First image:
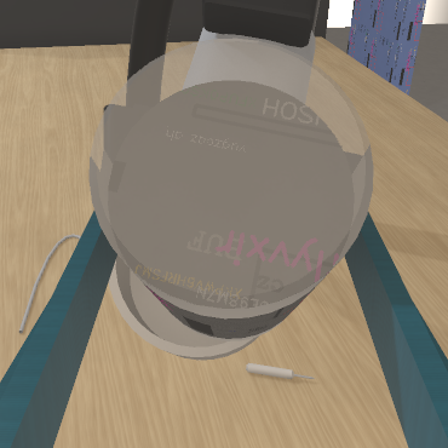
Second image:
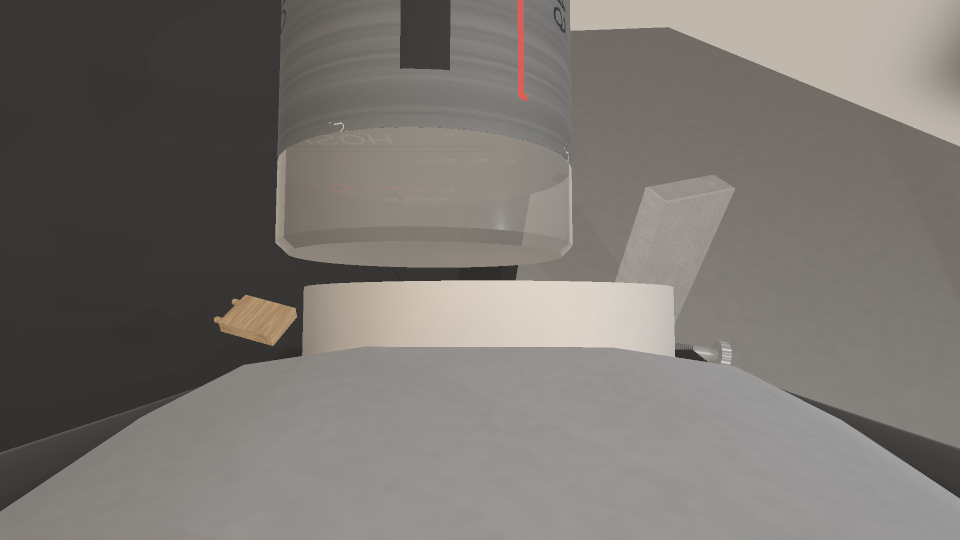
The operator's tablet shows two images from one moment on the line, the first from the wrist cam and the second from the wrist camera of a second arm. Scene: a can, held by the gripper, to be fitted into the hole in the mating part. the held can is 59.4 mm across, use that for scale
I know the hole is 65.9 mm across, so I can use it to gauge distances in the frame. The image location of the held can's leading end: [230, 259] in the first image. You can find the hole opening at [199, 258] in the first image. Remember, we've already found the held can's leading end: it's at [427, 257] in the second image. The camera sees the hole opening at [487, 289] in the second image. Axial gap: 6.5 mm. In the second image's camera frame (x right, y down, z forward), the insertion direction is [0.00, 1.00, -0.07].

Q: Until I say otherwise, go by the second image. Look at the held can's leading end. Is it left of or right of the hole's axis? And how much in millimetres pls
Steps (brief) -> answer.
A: Leading end at [427, 257], hole at [487, 289]
Gap along the axis ≈ 6.5 mm
Pushed straight in, it lands at [427, 289]
Its miss has a component of 60.0 px left
Scale that way ≈ 4.8 px/mm
Offset = 60.0 / 4.8 = 12.5 mm
So: left, 12.5 mm
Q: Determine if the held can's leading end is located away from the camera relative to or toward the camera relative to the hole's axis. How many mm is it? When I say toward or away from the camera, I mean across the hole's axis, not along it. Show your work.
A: Leading end at [427, 257], hole at [487, 289]
Gap along the axis ≈ 6.5 mm
Pushed straight in, it lands at [427, 289]
Its miss has a component of 0.1 px toward the camera
Scale that way ≈ 0.16 px/mm
Offset = 0.1 / 0.16 = 0.6 mm
So: toward, 0.6 mm
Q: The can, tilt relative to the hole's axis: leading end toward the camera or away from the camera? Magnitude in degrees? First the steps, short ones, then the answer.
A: Leading end at [427, 257]
50 mm back along its center line: [429, 25]
If it were straight, that would be at [429, 25]
The difference has a component of 0.0 px toward the camera
At about 2.51 px/mm, that's 0.0 / 2.51 = 0.0 mm
Its back end leans asin(0.0 / 50) = 0° that way
So: 0°
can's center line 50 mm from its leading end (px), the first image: [230, 229]
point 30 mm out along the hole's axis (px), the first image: [194, 242]
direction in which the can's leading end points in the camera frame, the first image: [0.02, 0.39, 0.92]
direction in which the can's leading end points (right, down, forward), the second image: [0.00, 1.00, -0.07]
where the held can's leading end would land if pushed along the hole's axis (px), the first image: [230, 262]
